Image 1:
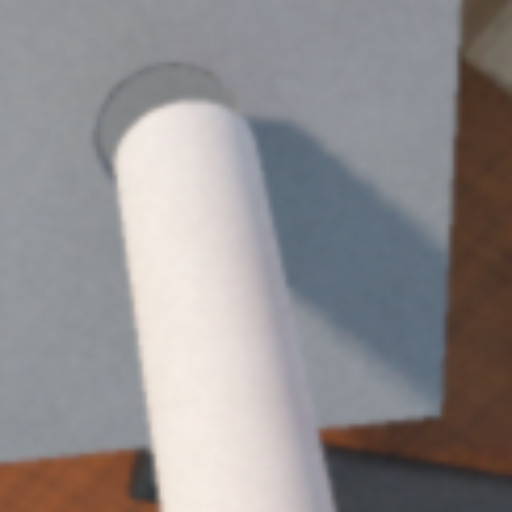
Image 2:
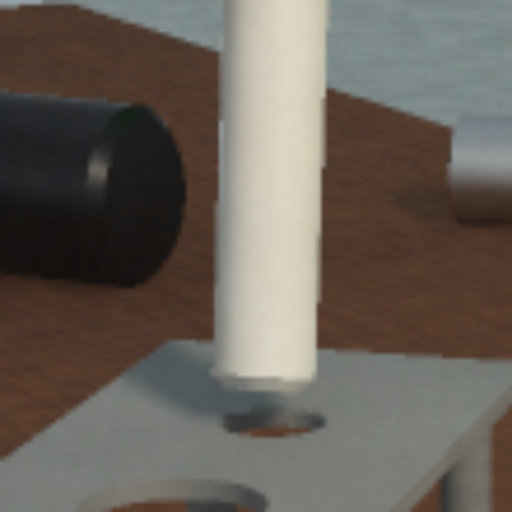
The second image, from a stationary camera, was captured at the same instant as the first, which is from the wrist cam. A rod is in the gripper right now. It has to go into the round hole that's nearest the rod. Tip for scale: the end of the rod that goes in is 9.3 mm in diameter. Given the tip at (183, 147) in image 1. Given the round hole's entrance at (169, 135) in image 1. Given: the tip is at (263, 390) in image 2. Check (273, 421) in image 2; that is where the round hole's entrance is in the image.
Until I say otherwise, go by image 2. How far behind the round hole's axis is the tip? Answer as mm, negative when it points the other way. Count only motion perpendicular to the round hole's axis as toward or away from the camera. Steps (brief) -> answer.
Image 2: tip at (263, 390), round hole at (273, 421)
Image 1: tip at (183, 147), round hole at (169, 135)
Let g be the gap along the axis, d the offset away from image 2's camera, and s the offset to the right in image 2
s ≈ -0.8 mm
In image 2 it looks 2.8 mm out along the axis: 0.96 g + 0.27 d = 2.8
In image 1 it looks 1.0 mm out along the axis: 0.41 g + 0.89 d + 0.19 s = 1.0
Solving: g = 2.9 mm, d = -0.1 mm
Final answer: -0.1

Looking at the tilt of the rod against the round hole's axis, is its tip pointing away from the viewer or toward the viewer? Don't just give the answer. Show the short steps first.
If it were straight, the rod would be seen about 75° from end-on
It's seen about 89° from end-on
Its back end leans 89 - 75 = 14° away from the viewer, so its tip points toward the viewer
Final answer: Toward
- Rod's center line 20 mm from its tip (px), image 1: (220, 360)
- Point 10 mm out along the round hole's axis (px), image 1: (182, 200)
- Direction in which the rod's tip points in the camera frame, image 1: [-0.04, -0.80, 0.59]
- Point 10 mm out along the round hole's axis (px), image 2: (269, 313)
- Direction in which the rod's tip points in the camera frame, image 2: [-0.05, 0.98, 0.20]
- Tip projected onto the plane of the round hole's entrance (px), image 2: (264, 422)
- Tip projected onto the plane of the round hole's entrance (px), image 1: (179, 129)
